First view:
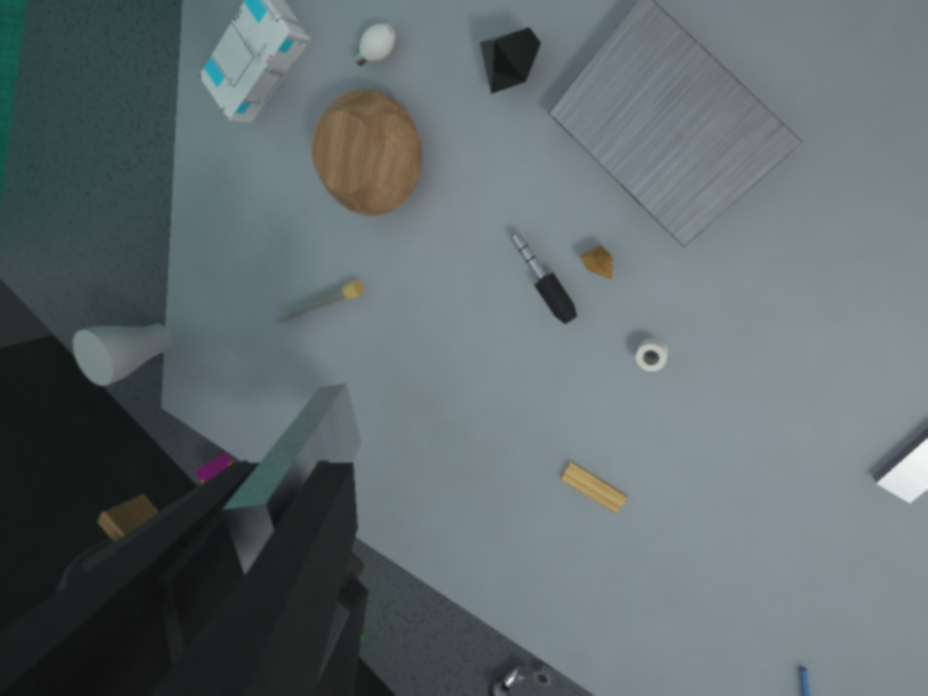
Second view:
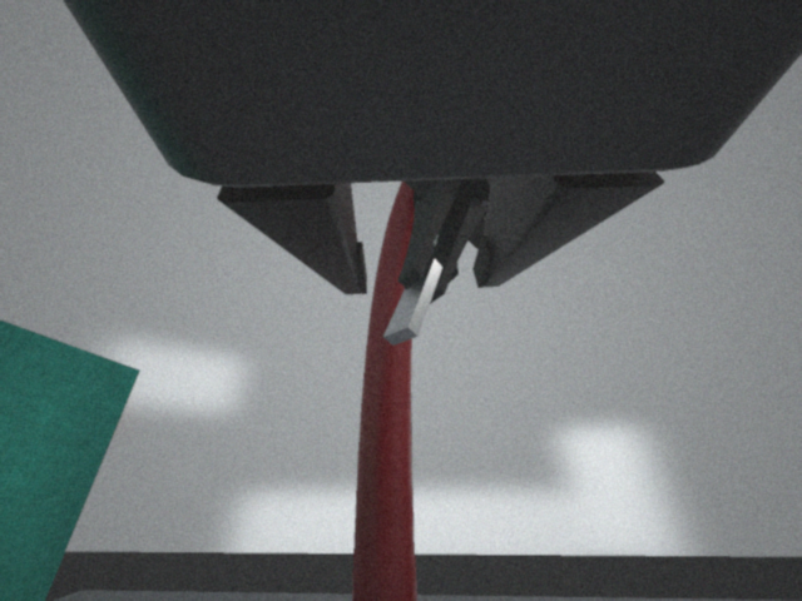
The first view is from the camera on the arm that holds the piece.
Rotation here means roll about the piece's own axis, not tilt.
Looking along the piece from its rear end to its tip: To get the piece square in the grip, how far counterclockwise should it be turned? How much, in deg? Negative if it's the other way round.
-9
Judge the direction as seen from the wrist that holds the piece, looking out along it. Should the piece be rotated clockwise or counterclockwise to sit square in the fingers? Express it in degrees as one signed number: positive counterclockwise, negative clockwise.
-9
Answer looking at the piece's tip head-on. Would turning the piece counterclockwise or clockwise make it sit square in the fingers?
Counterclockwise
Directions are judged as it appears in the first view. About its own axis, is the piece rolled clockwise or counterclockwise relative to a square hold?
Counterclockwise
